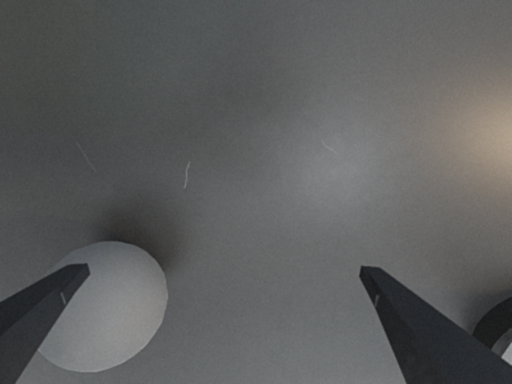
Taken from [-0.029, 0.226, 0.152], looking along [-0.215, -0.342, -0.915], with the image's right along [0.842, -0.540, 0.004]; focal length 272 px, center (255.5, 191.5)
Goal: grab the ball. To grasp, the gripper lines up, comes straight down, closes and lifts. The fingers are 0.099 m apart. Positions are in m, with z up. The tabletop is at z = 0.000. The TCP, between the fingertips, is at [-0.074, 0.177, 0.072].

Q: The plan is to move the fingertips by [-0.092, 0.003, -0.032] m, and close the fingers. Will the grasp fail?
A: No
